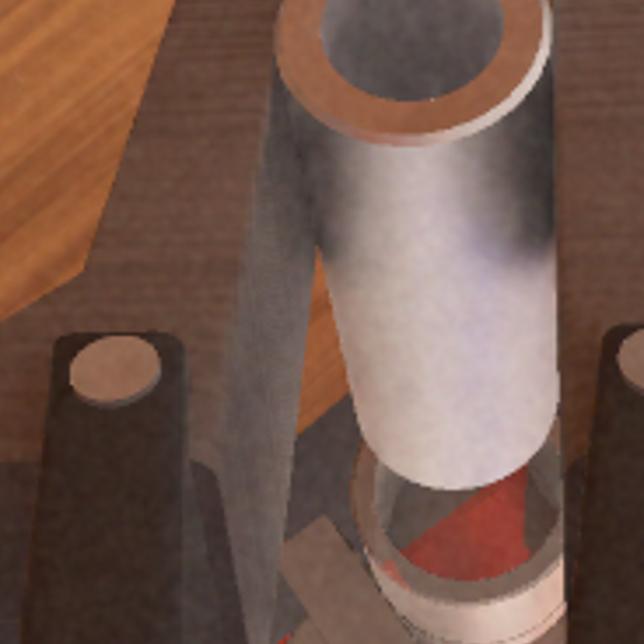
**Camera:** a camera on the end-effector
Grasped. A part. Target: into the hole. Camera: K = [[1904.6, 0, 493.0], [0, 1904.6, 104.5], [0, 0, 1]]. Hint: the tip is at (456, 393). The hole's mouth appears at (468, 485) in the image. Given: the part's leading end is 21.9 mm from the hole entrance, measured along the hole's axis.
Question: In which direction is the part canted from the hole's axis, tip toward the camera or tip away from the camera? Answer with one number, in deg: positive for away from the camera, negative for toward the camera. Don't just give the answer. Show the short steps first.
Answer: If it were straight, the part would be seen about 18° from end-on
It's seen about 25° from end-on
Its tail end leans 25 - 18 = 7° away from the camera, so its tip points toward the camera
Final answer: -7
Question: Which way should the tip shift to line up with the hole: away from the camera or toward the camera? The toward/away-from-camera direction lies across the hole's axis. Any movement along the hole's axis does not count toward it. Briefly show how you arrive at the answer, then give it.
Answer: Tip at (456, 393), hole at (468, 485)
Gap along the axis ≈ 21.9 mm
Pushed straight in, it lands at (466, 462)
Its miss has a component of 23.2 px away from the camera
Scale that way ≈ 10.06 px/mm
Offset = 23.2 / 10.06 = 2.3 mm
Final answer: toward
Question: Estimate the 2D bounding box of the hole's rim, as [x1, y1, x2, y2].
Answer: [374, 393, 563, 580]
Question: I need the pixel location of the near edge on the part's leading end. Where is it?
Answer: (471, 487)
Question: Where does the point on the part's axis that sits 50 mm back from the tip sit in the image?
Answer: (417, 66)
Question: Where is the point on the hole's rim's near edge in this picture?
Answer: (483, 579)
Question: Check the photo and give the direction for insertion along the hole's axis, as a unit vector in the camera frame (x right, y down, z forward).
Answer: [0.03, 0.44, 0.90]
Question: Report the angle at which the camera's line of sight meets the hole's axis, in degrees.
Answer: 15 degrees
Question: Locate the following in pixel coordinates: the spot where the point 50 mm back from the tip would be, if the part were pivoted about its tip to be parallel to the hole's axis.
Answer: (419, 155)
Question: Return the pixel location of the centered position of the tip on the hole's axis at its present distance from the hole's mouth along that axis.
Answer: (458, 419)
